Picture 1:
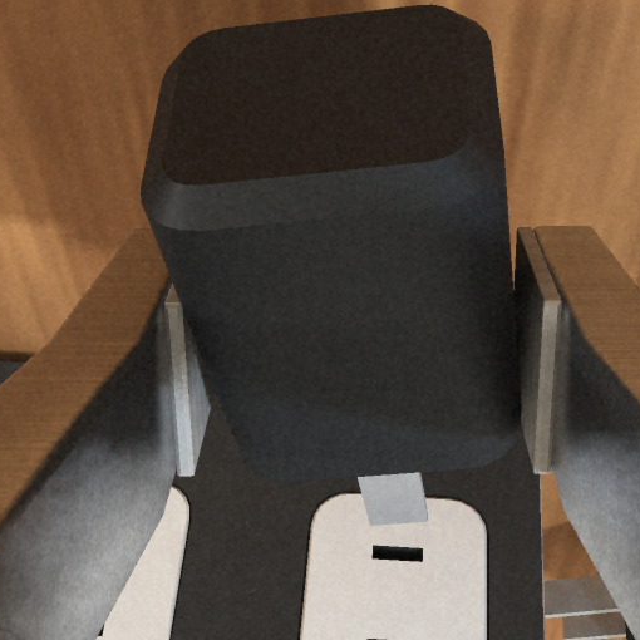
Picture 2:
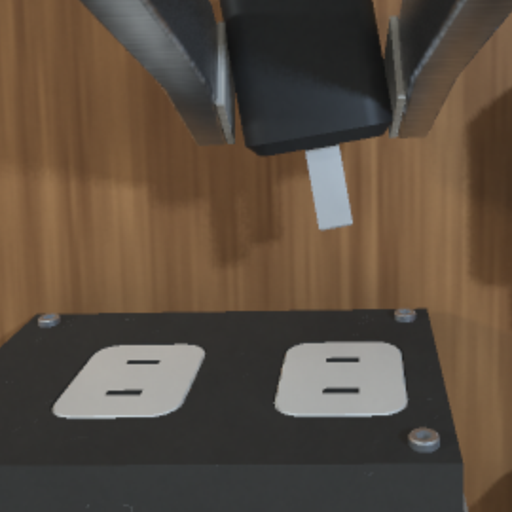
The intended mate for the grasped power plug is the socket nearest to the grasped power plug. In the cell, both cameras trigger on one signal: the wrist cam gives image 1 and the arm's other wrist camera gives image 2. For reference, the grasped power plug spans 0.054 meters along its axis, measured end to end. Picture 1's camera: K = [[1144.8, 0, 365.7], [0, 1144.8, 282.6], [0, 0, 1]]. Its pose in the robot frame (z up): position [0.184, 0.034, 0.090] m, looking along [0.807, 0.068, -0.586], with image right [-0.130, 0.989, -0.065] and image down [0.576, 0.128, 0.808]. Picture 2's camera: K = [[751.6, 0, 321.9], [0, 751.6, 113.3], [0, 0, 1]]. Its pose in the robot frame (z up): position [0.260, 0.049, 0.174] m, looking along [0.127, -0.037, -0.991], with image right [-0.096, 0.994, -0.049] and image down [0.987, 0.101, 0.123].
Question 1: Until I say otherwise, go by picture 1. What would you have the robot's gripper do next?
Swing the grasped power plug's back end 8° right and 6° towards the camera, pivoting on its tip. Roll it 4° clockwise, as seen from its back end. Move the grasped power plug 0.004 m towards the camera. Then push it straight in.
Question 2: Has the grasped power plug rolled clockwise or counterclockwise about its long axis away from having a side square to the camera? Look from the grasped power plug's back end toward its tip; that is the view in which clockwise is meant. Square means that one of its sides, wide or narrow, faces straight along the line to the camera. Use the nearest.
clockwise
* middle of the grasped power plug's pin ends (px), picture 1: [398, 470]
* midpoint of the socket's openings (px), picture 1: [395, 599]
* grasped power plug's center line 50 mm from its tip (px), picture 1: [325, 128]
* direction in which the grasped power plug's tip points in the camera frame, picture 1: [0.14, 0.67, 0.73]
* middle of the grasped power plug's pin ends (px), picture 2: [335, 222]
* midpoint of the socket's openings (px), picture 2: [341, 374]
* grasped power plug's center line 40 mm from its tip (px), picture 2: [299, 19]
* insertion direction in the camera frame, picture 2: [0.04, 0.99, 0.12]
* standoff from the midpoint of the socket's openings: 0.029 m
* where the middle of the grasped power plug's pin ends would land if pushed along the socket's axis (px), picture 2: [340, 365]
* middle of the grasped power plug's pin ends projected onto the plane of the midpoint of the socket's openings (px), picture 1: [393, 569]
